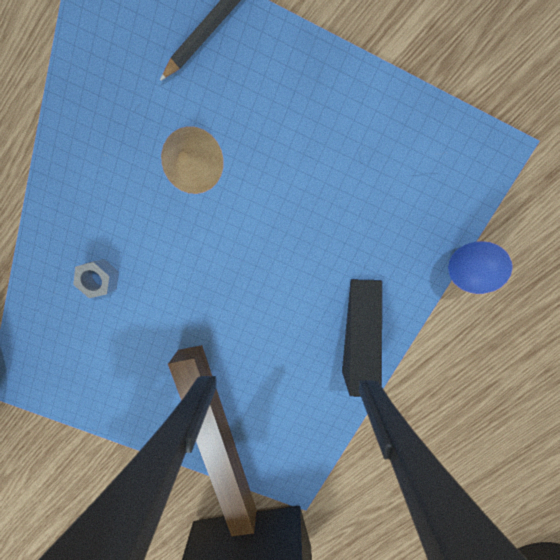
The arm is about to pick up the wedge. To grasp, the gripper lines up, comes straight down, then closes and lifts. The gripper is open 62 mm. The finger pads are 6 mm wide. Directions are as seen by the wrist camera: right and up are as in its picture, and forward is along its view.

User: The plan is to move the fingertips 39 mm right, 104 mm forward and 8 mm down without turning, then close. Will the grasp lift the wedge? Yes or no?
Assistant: No

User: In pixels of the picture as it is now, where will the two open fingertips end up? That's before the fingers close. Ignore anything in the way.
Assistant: (294, 345) and (372, 347)

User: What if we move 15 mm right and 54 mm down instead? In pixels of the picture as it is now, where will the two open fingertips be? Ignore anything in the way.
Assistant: (250, 503) and (392, 508)

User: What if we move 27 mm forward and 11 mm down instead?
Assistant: (227, 384) and (345, 387)

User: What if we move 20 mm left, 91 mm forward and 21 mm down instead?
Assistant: (216, 366) and (298, 368)

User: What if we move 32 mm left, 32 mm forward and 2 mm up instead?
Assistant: (170, 357) and (283, 360)

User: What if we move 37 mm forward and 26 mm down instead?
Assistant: (230, 403) and (341, 407)

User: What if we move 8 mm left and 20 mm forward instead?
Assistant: (208, 367) and (331, 370)

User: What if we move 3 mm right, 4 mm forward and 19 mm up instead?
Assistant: (225, 335) and (363, 339)

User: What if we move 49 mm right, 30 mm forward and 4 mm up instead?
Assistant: (319, 353) and (434, 356)
